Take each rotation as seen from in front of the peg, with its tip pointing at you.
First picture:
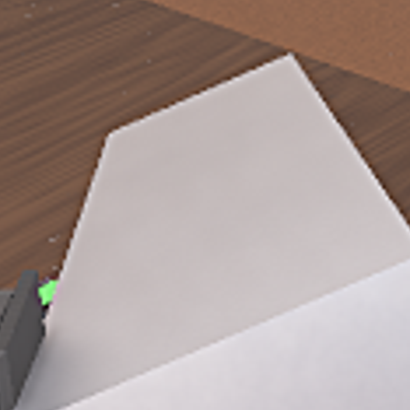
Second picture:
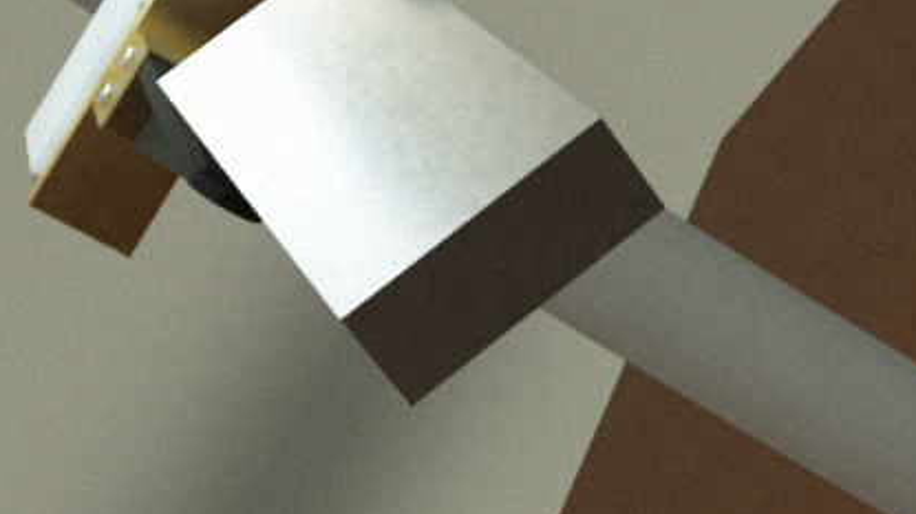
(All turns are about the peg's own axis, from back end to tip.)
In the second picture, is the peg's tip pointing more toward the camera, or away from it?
Toward

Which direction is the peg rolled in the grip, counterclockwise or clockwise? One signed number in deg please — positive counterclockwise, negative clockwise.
-22.5
